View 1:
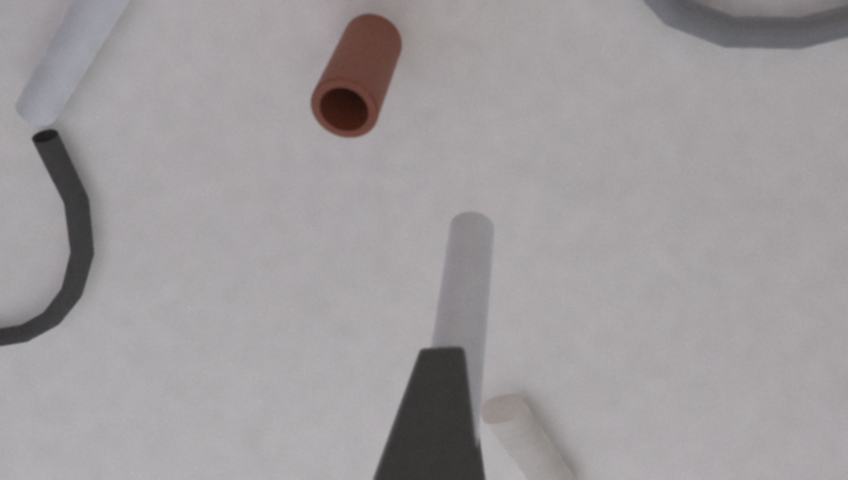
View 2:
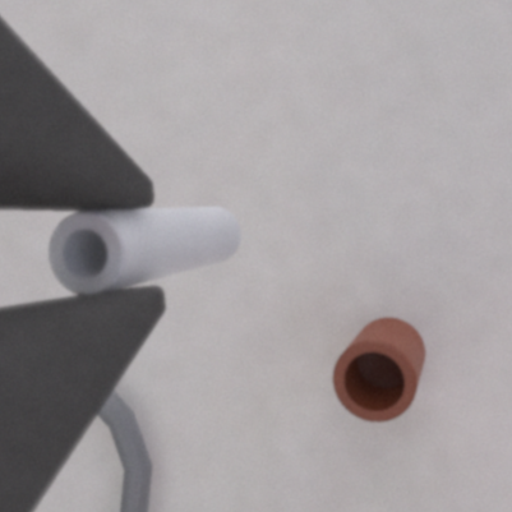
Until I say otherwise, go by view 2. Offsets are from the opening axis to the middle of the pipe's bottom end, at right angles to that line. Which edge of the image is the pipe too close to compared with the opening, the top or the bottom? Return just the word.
top
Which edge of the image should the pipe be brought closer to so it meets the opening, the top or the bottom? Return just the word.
bottom
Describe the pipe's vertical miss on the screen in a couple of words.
Too far up
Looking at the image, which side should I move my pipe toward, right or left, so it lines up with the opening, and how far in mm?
Right, 26 mm
